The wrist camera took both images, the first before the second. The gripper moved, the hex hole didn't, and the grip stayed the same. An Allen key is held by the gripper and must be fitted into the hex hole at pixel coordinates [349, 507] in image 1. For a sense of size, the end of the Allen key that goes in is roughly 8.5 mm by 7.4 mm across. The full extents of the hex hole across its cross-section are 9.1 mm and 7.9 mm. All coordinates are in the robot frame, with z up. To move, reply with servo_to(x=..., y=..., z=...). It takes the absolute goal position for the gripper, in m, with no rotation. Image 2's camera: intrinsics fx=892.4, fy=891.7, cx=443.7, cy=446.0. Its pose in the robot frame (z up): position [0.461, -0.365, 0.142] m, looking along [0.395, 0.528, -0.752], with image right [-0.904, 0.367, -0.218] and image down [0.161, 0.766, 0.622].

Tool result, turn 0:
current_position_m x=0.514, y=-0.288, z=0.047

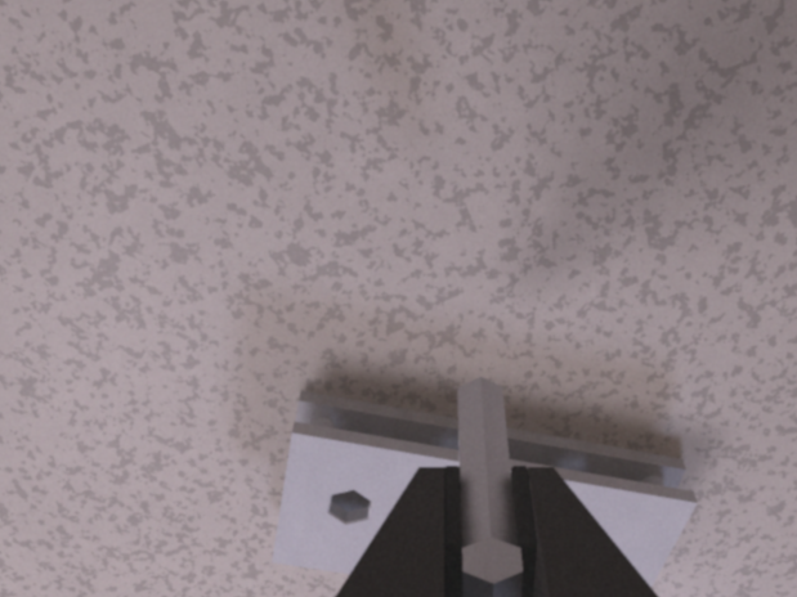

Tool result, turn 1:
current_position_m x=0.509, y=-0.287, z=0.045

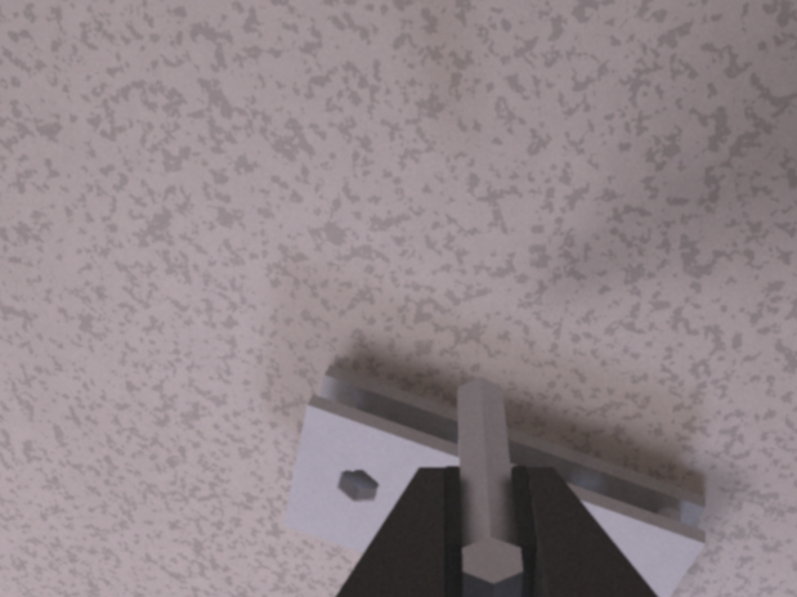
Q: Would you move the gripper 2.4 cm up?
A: servo_to(x=0.509, y=-0.287, z=0.069)
